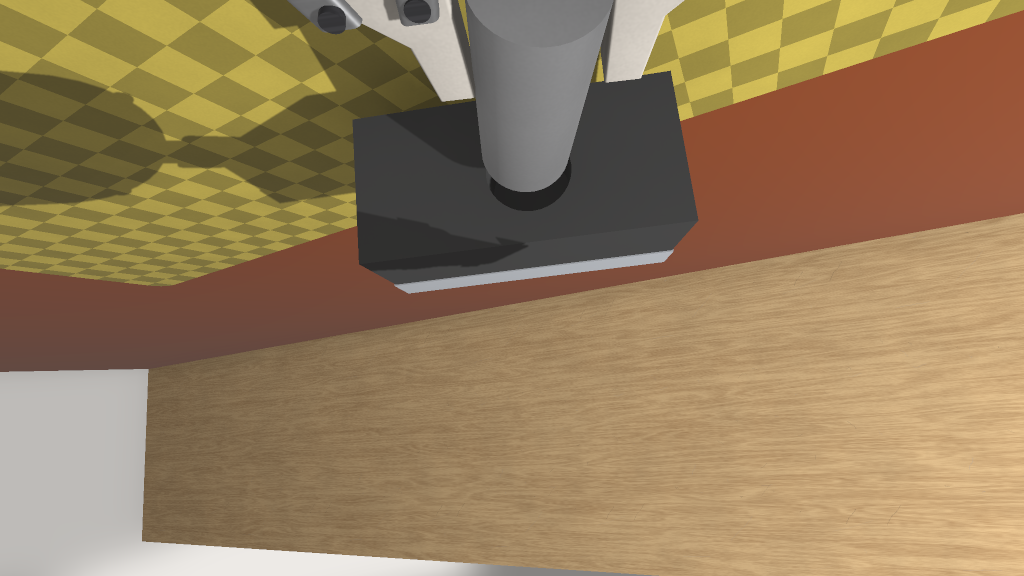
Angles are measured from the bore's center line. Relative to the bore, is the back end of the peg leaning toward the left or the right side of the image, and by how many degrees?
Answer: Toward the right side, 7 degrees

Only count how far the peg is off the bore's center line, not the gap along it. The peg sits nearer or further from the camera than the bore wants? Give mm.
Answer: Further, 3 mm.

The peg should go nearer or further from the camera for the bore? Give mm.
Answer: Nearer, 3 mm.

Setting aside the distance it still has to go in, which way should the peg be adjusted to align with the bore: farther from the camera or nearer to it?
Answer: Nearer
